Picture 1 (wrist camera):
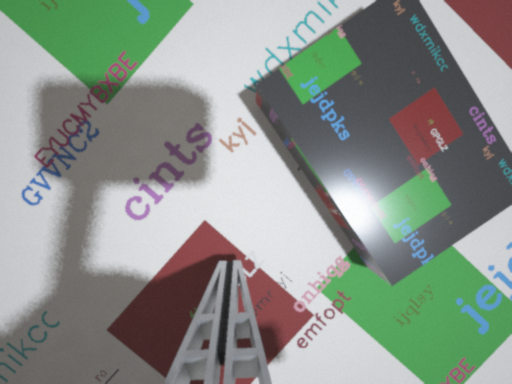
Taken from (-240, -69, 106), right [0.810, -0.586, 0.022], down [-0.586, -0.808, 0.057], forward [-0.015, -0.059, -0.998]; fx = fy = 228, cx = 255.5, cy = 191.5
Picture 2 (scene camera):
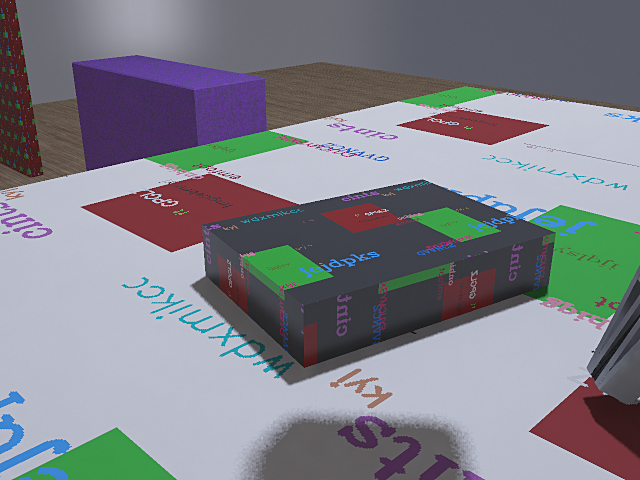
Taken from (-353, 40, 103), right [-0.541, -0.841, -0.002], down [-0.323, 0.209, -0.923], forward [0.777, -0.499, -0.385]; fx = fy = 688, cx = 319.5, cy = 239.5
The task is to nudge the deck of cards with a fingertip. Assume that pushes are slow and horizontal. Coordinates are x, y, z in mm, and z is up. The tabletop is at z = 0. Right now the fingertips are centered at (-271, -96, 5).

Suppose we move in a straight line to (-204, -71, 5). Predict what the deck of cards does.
It slides, and turns clockwise by about 15° (seen from above).

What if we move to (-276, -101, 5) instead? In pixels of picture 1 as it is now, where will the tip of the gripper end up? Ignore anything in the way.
(229, 281)

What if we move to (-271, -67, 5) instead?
(192, 216)

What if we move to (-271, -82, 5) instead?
(211, 242)
